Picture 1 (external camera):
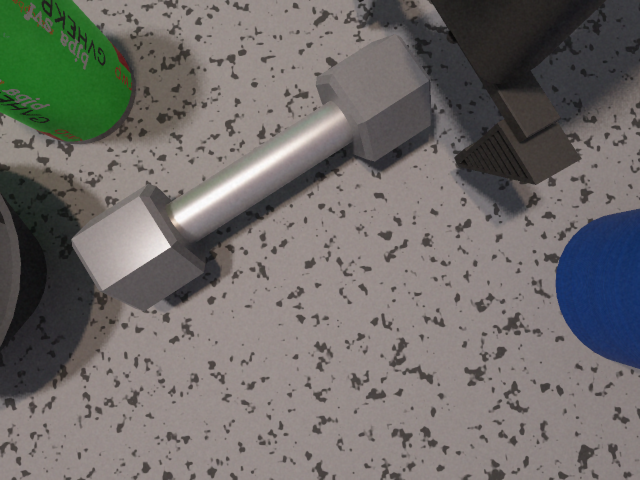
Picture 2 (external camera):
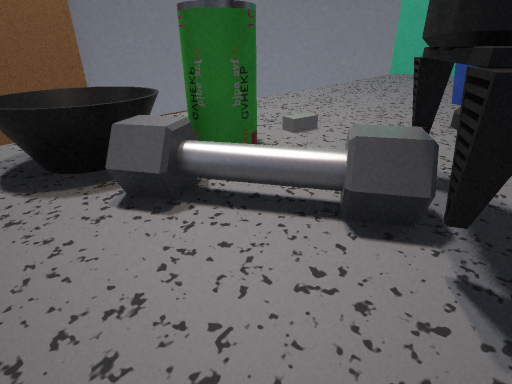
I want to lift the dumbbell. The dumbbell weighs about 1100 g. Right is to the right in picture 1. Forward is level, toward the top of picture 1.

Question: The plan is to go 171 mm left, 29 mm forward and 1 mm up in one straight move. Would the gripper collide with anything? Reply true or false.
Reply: true
